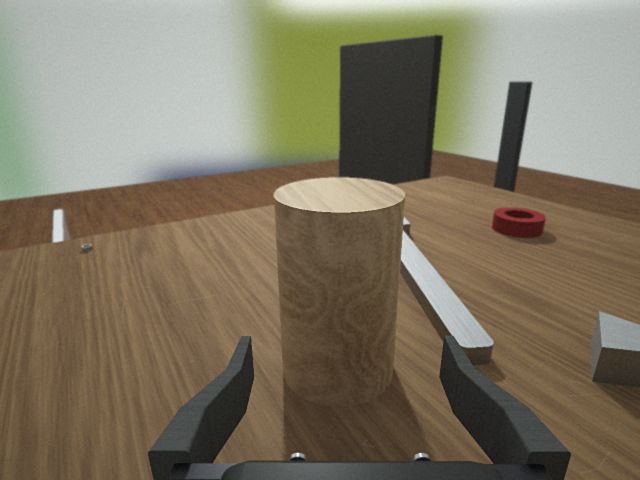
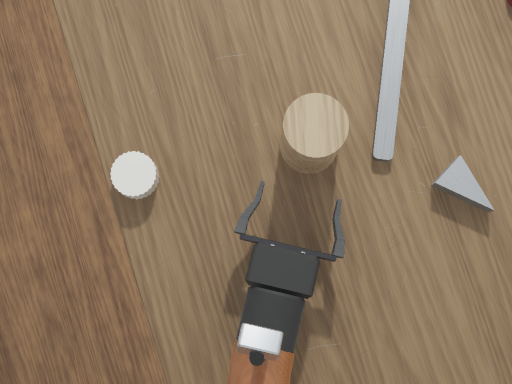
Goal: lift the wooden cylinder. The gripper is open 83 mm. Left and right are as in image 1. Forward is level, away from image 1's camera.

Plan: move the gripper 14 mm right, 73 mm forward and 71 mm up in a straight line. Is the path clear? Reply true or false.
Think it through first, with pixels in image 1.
Path of the gripper's tip: [346, 357] to [366, 162]
Height above the table: 56 mm to 127 mm
After 68 mm, a finger hits the wooden cylinder at [279, 239].
Answer: false
